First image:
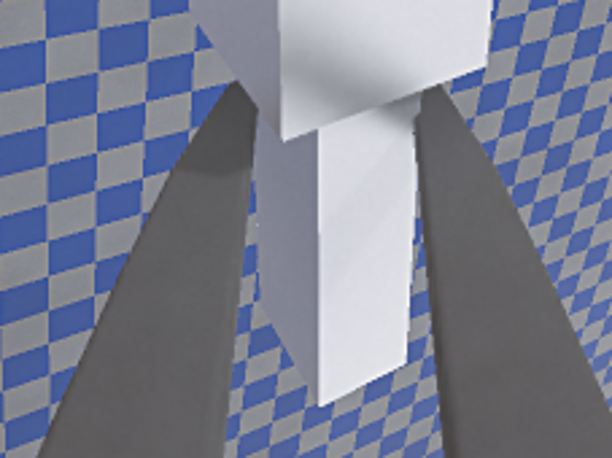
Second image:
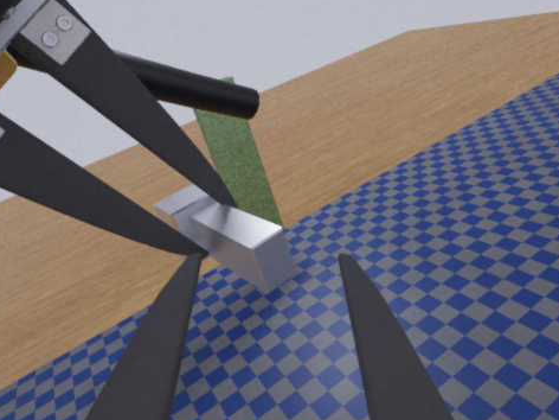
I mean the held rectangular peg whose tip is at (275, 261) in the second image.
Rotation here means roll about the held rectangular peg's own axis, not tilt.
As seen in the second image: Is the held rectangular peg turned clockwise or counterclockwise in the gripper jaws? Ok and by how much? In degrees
29 degrees clockwise
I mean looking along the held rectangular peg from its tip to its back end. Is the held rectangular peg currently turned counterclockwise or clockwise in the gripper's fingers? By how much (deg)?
29 degrees clockwise
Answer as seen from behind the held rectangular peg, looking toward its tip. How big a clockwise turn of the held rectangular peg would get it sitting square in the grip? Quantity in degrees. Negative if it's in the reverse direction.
29
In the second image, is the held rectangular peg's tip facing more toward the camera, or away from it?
toward
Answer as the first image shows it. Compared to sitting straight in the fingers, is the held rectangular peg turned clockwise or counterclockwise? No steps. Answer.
counterclockwise
